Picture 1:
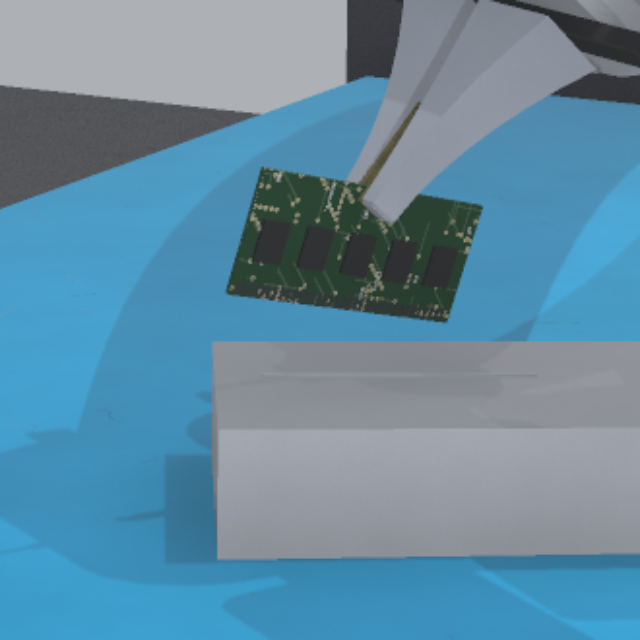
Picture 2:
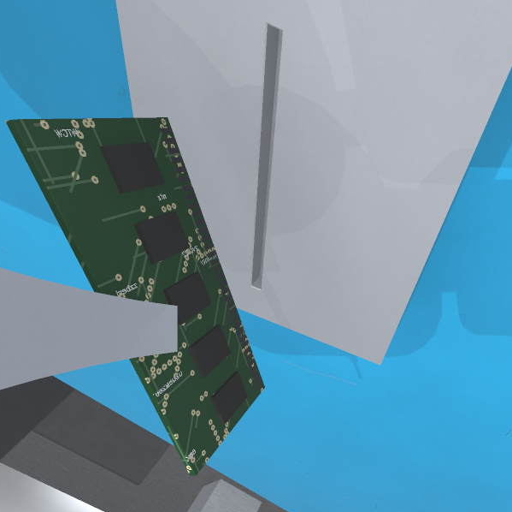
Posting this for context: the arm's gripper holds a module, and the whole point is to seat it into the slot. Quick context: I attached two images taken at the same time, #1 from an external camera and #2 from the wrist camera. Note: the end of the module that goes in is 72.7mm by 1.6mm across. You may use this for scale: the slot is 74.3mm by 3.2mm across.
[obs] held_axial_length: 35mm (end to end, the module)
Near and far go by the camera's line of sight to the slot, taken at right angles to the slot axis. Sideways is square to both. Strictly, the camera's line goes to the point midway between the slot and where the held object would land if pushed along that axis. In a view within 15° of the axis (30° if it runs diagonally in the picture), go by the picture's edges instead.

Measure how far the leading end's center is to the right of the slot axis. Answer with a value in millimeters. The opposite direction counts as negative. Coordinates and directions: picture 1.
-16.8
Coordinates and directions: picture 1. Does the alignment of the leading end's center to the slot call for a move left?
no
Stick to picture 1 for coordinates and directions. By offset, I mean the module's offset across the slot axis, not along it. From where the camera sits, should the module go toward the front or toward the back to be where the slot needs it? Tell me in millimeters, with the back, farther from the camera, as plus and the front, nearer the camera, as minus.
+0.6 mm
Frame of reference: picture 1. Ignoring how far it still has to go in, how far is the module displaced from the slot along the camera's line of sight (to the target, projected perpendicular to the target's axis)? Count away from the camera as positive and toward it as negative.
-0.6 mm
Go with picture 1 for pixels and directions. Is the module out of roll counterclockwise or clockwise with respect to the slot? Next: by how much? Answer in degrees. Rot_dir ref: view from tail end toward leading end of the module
counterclockwise, 29 degrees
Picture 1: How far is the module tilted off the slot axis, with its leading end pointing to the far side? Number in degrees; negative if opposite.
-2
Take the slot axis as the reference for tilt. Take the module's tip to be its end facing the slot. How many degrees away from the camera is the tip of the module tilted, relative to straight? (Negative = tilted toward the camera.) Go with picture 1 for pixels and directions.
-2°
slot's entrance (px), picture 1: (401, 375)
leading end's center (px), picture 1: (340, 308)
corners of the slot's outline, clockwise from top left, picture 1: (263, 373), (535, 373), (537, 376), (263, 377)
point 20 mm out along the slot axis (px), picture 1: (403, 304)
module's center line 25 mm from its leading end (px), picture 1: (366, 220)
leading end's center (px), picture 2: (221, 272)
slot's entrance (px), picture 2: (262, 188)
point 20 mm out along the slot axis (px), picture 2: (220, 223)
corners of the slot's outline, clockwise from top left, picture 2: (266, 24), (281, 31), (260, 289), (251, 286)
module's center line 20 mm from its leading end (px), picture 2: (170, 304)
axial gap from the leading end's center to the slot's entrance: 18.5 mm
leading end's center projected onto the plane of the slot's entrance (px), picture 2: (256, 237)
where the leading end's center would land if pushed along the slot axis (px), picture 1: (338, 374)
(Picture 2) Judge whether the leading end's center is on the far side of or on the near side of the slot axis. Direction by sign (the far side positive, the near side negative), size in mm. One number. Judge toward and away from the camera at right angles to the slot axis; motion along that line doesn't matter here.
+14.8
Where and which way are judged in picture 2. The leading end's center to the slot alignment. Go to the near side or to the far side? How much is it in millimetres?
near side, 14.8 mm
